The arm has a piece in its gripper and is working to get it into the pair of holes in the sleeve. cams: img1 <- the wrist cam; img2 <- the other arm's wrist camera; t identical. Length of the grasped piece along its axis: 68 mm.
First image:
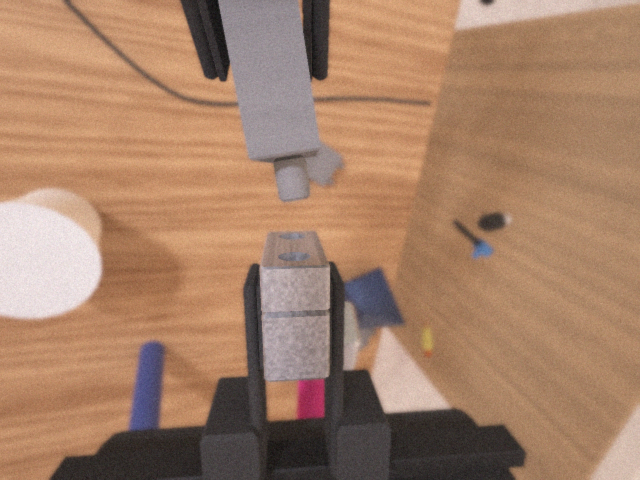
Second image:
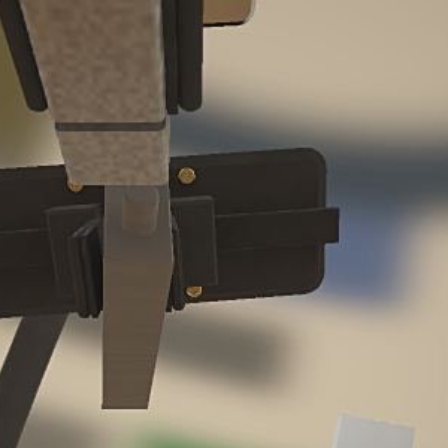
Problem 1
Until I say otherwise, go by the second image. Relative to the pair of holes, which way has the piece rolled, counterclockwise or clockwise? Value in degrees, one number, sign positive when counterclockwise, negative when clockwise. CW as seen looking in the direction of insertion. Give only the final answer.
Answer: -3.9
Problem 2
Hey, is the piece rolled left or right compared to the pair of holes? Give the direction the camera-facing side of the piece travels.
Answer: Right
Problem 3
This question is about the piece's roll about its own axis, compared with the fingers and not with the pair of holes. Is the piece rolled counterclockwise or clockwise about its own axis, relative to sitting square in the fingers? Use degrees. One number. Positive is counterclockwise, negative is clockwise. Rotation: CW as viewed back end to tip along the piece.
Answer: 1.1
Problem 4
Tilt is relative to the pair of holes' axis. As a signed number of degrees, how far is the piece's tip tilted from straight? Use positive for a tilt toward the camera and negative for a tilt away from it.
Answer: -2.1°
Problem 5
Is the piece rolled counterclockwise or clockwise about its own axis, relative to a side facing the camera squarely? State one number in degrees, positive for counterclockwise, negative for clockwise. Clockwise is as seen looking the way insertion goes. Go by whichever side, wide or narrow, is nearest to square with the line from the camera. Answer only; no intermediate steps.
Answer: -4.2
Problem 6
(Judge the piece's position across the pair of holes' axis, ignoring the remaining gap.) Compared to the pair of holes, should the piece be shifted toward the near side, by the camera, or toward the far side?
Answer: Toward the near side, 3.4 mm.
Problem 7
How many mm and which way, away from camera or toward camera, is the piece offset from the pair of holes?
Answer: 3.4 mm away from the camera.
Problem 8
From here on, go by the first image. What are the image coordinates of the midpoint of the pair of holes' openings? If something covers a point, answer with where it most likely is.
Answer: [293, 245]
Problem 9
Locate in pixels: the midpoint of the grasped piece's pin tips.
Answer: [297, 196]
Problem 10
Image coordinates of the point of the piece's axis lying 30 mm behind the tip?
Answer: [271, 46]
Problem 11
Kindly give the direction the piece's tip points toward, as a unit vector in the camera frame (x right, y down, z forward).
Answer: [0.16, 0.97, 0.20]
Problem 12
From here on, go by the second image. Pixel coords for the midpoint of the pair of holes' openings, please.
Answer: [125, 109]
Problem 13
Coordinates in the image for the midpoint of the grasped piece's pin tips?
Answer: [140, 155]
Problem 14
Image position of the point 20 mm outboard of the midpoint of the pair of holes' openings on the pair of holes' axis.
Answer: [138, 204]
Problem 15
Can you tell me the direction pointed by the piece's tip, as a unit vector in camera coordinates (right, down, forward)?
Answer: [0.15, -0.51, -0.85]
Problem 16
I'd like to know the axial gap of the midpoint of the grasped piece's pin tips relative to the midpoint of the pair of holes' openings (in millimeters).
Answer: 11.8 mm
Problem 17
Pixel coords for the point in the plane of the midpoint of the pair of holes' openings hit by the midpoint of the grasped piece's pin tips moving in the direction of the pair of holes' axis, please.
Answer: [133, 93]
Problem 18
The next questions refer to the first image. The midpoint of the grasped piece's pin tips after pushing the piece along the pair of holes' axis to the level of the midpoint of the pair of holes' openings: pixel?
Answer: [298, 249]
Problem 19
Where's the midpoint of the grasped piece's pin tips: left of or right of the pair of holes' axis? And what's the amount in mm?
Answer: Right, 1.1 mm
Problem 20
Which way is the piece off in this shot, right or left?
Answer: It's off to the right.
